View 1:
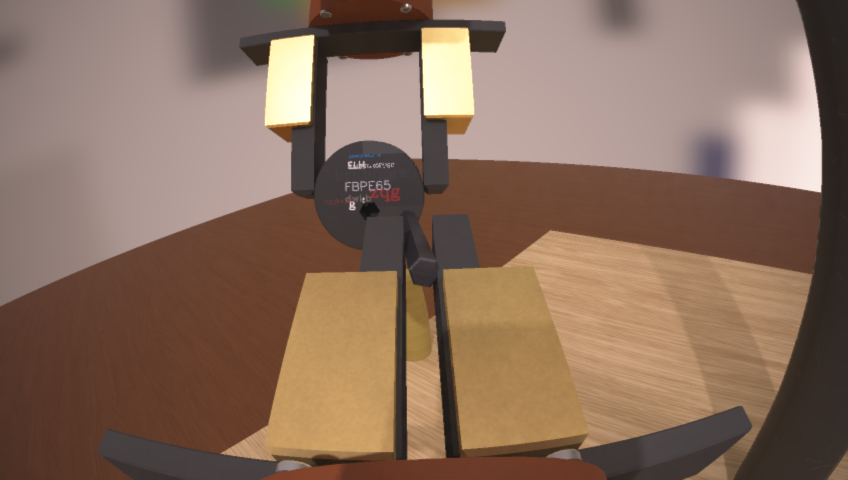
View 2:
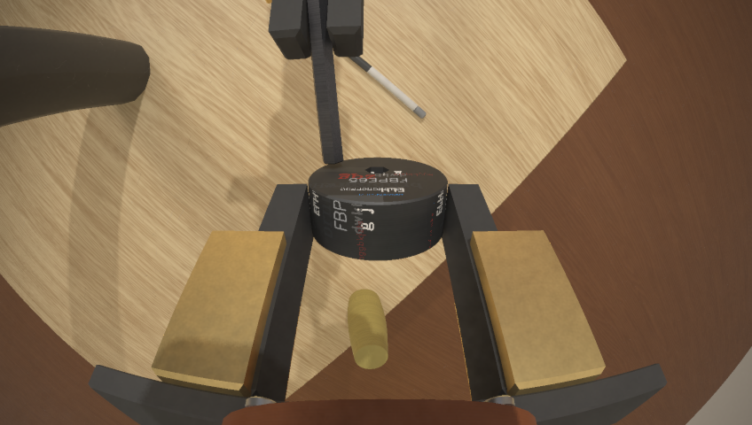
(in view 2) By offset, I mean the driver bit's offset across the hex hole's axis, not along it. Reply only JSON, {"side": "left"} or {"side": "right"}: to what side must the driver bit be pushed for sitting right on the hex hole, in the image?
{"side": "right"}
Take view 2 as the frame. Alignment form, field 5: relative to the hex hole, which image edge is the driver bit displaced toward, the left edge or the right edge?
Left edge
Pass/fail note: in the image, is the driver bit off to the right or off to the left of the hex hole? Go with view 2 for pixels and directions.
Off to the left
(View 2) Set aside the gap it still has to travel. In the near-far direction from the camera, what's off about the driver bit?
It's too far from the camera.
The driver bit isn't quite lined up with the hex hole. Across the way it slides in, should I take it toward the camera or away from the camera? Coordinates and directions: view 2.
toward
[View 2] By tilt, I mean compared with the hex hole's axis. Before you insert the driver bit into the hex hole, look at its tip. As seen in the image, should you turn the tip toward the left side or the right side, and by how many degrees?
The left side, 4 degrees
